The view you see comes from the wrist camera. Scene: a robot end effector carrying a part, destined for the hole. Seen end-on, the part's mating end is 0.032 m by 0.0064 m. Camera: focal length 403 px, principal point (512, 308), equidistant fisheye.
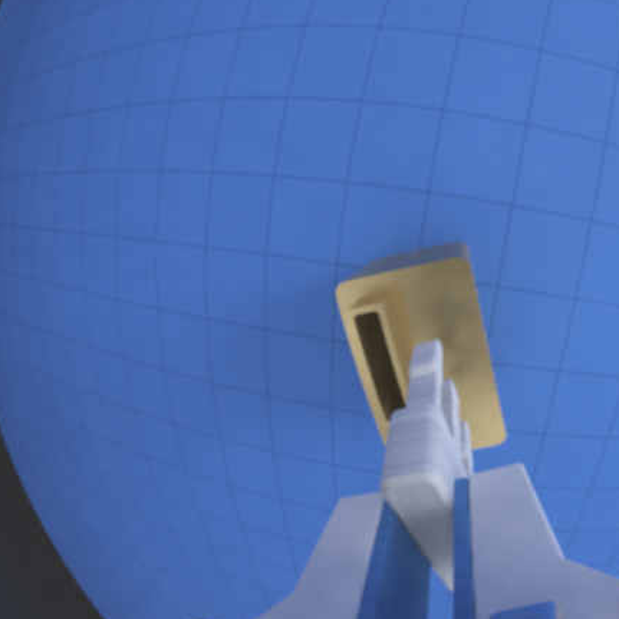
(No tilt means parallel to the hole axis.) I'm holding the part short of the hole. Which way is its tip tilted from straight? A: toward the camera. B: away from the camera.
A
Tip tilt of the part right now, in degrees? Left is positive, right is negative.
+4°
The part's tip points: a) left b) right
a
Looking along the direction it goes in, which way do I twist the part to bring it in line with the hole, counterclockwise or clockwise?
Twist it 3° clockwise.
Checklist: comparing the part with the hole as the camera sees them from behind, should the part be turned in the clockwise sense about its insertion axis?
Yes
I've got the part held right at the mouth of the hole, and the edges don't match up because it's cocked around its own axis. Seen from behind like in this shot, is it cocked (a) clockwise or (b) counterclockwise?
b
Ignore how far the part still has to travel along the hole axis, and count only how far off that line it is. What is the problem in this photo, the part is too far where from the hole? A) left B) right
B
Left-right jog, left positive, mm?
17 mm
